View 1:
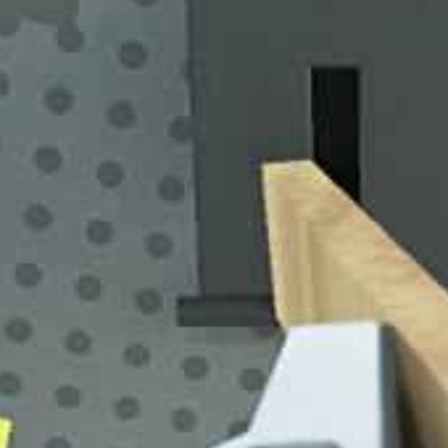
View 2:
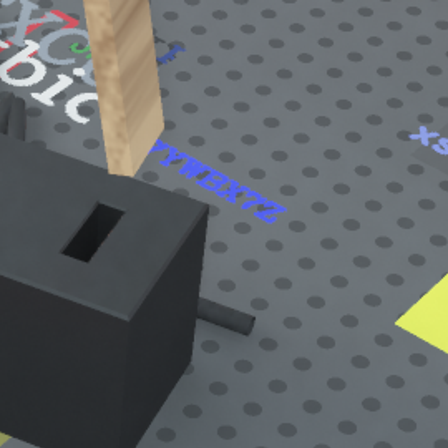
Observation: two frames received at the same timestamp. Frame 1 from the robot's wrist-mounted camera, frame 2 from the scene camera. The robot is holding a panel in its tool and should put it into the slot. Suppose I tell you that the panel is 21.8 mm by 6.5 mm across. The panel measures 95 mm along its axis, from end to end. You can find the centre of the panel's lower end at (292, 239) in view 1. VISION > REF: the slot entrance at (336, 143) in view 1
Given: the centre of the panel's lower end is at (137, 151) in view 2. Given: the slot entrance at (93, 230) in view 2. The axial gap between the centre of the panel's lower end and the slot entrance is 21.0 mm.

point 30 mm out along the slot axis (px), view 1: (335, 178)
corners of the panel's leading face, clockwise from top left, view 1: (262, 164), (309, 160), (322, 309), (276, 315)
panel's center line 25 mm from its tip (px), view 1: (325, 284)
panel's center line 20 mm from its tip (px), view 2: (127, 82)
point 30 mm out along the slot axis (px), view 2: (99, 137)
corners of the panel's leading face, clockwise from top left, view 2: (140, 125), (164, 128), (133, 177), (109, 174)
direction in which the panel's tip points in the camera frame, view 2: [0.13, 0.72, 0.68]
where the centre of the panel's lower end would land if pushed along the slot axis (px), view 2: (132, 215)
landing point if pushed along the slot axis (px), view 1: (297, 208)

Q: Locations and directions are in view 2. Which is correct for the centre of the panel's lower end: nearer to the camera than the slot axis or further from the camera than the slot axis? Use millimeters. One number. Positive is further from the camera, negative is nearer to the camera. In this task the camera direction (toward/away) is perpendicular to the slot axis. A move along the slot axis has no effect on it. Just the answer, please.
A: 7.2

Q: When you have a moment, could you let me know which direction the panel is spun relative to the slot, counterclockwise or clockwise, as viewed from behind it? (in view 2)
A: Counterclockwise

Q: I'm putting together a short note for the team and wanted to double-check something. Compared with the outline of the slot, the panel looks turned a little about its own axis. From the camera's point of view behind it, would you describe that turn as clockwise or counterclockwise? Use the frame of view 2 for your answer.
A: Counterclockwise

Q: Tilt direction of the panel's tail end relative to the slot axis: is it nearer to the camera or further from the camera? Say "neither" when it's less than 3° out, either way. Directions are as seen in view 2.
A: further

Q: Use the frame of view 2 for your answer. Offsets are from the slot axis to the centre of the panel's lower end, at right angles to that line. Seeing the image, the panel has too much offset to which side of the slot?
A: The right

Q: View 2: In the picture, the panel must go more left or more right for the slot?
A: More left

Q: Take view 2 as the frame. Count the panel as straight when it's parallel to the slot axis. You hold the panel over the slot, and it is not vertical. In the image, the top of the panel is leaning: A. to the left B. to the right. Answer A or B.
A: A

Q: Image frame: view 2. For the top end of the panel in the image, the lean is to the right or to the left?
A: left
